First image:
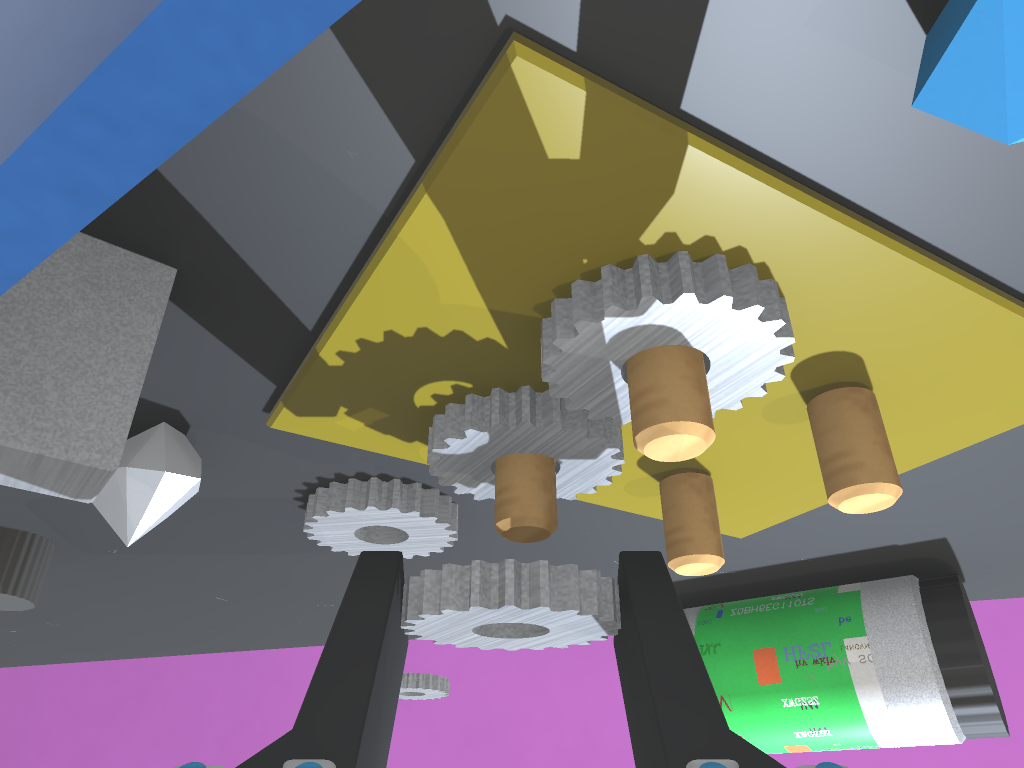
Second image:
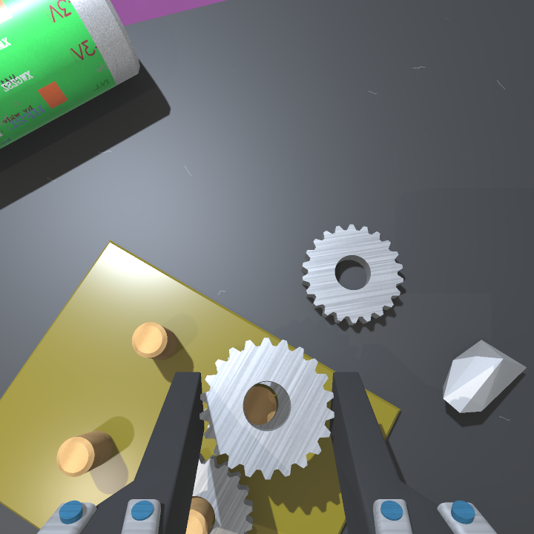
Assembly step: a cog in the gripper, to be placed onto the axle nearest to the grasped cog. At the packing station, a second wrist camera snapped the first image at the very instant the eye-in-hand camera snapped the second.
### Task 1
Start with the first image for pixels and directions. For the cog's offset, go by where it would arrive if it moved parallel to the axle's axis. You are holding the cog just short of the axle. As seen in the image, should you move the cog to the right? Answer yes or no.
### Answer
Yes
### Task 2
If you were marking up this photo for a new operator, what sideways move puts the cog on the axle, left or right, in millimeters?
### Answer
Right, 3.1 mm
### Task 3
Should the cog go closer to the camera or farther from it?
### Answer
Closer
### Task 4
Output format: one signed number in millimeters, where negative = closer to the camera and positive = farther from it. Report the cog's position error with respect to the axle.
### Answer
0.8
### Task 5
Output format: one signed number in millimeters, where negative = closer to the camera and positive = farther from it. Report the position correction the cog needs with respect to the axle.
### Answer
-0.8
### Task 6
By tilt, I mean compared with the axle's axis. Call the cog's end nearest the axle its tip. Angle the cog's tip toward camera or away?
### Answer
away
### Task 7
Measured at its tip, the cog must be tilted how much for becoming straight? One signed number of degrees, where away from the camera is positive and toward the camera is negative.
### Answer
+2°
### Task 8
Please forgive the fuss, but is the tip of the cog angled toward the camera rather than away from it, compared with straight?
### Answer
Yes
